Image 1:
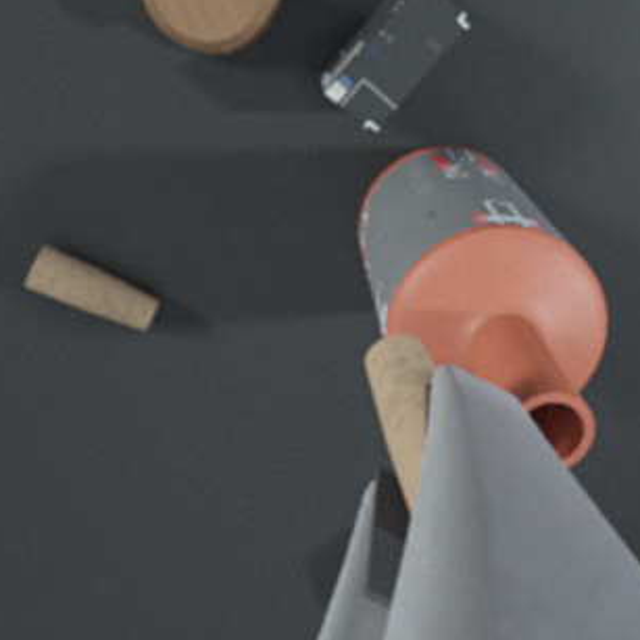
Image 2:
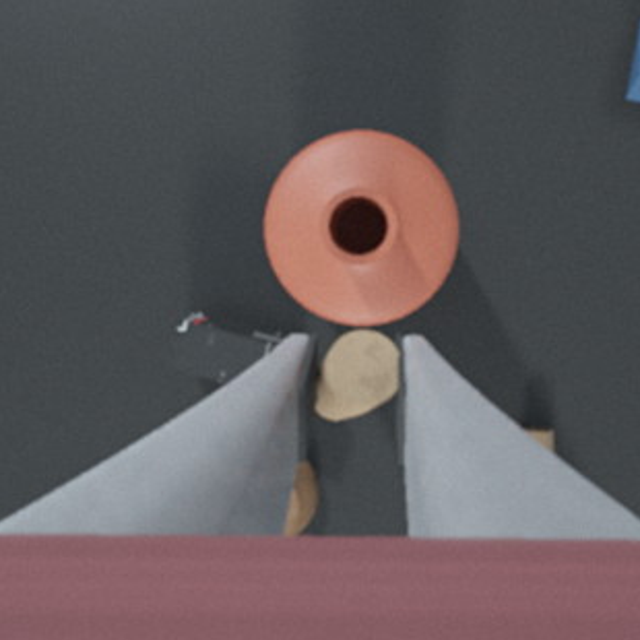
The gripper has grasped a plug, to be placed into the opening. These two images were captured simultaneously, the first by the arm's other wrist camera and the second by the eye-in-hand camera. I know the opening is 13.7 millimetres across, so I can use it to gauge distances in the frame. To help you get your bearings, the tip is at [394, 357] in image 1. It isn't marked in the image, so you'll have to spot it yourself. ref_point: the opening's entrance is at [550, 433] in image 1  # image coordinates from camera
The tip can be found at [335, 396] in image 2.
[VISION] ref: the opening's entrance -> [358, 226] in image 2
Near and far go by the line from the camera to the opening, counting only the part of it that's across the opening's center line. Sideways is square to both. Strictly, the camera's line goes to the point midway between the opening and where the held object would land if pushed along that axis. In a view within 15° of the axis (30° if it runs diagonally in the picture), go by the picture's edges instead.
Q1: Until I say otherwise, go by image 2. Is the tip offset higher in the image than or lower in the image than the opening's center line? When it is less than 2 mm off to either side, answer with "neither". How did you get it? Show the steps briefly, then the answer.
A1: Tip at [335, 396], opening at [358, 226]
Gap along the axis ≈ 7.7 mm
Pushed straight in, it lands at [337, 390]
Its miss has a component of 164.2 px down in the image
Scale that way ≈ 4.38 px/mm
Offset = 164.2 / 4.38 = 37.5 mm
Answer: lower
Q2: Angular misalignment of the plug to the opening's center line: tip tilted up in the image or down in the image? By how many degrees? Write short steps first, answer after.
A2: Tip at [335, 396]
30 mm back along its center line: [357, 374]
If it were straight, that would be at [328, 422]
The difference has a component of 46.0 px up in the image
At about 5.23 px/mm, that's 46.0 / 5.23 = 8.8 mm
Its tail end leans asin(8.8 / 30) = 17° that way, so its tip points down in the image
Answer: 17° down
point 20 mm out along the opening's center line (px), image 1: [580, 491]
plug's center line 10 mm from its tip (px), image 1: [411, 396]
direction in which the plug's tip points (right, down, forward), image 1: [-0.28, -0.60, 0.75]
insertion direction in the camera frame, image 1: [-0.10, -0.35, 0.93]
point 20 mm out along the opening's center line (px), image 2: [356, 224]
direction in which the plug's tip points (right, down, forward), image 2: [-0.20, 0.22, 0.95]
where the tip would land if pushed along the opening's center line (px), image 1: [389, 338]
